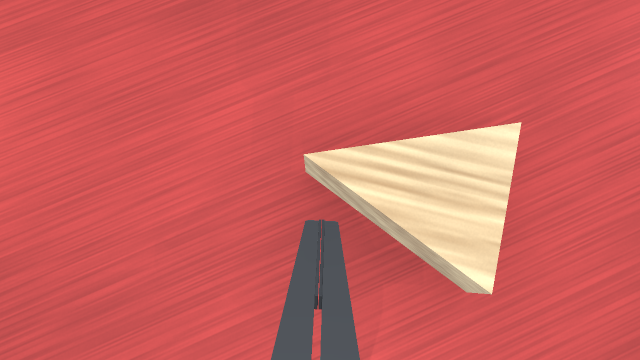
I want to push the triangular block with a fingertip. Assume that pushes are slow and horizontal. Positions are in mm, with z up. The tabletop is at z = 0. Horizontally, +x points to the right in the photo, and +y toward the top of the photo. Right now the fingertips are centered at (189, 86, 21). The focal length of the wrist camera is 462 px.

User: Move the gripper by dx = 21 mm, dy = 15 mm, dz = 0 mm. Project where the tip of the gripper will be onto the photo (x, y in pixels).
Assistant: (380, 182)

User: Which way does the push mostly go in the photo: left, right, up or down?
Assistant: right

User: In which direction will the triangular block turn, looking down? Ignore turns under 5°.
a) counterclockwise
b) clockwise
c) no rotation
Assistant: b
